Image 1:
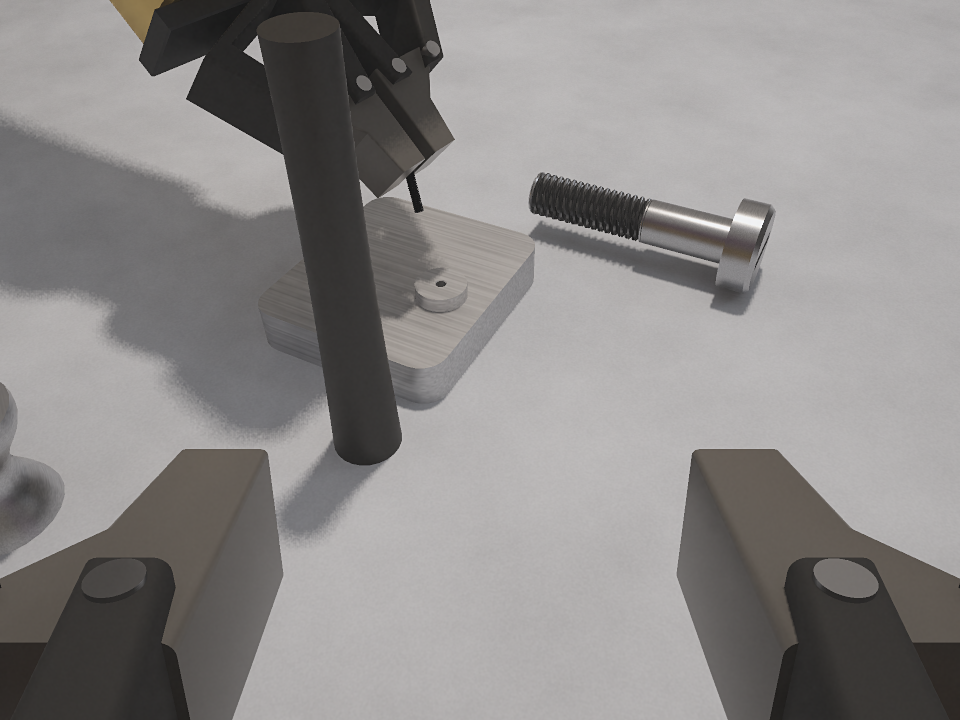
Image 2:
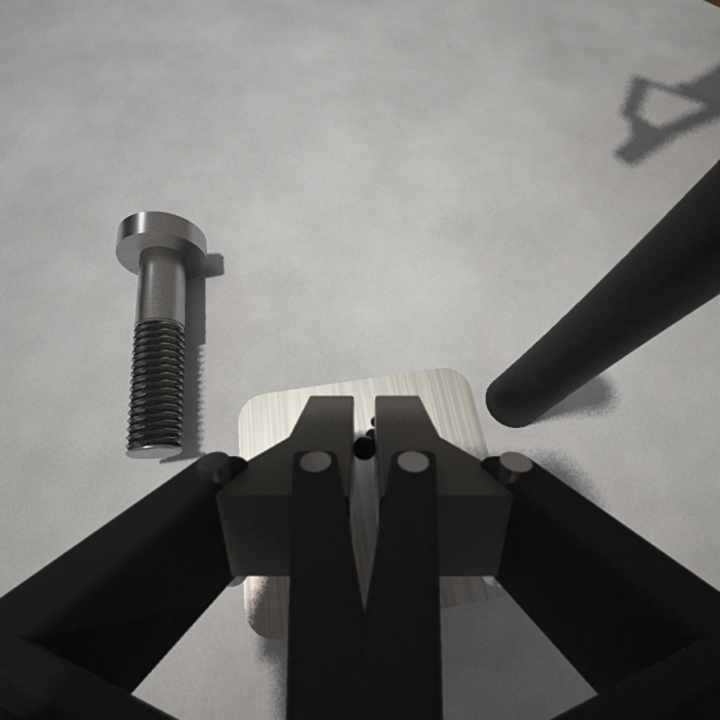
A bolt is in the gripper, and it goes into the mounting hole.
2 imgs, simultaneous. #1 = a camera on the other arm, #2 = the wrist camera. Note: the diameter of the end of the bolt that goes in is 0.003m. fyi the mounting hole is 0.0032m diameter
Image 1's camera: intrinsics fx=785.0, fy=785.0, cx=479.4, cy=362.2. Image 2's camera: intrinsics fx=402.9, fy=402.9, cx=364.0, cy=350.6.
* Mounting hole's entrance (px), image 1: (440, 283)
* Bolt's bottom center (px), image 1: (419, 211)
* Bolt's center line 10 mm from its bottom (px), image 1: (410, 178)
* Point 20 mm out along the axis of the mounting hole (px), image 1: (437, 229)
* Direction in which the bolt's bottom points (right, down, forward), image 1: [0.22, 0.88, 0.43]
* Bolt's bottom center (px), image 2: (372, 434)
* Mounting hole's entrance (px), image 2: (376, 421)
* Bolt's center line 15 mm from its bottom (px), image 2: (366, 445)
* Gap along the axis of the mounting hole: 22.2 mm
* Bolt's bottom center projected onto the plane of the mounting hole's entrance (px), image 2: (371, 449)
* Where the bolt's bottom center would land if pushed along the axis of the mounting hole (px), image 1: (423, 271)
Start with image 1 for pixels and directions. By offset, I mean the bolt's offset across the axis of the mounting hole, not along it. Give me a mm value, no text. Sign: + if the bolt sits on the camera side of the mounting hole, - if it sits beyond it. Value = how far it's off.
-6.7
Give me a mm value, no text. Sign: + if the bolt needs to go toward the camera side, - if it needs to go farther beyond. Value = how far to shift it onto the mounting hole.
6.7
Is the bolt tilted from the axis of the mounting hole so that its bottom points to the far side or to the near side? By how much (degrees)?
Near side, 18 deg
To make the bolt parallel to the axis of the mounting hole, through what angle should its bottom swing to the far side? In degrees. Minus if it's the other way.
18
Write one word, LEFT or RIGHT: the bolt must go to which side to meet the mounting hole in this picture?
RIGHT
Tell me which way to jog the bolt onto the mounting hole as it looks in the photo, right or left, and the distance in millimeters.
Right, 5.0 millimeters
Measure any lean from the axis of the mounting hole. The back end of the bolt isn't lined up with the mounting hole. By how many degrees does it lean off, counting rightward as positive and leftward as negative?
-10°
